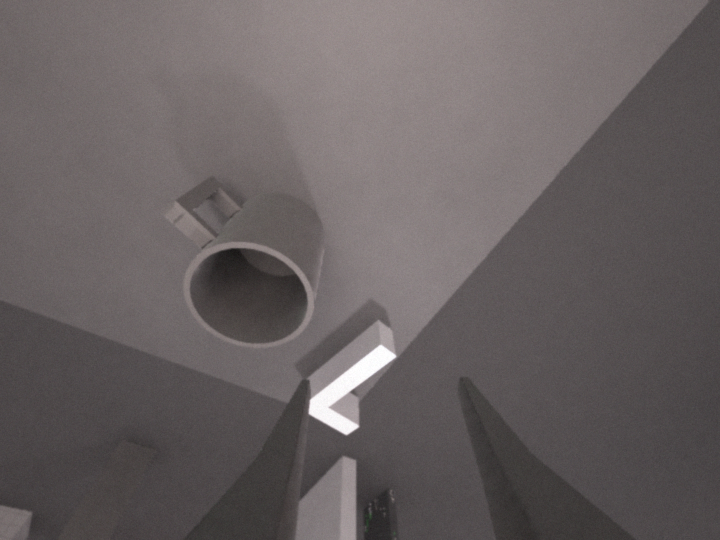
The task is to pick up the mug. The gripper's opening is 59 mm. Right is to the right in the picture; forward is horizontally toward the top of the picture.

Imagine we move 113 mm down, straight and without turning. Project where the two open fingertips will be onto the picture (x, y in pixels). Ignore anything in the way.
(329, 255) and (414, 254)

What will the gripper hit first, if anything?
The mug
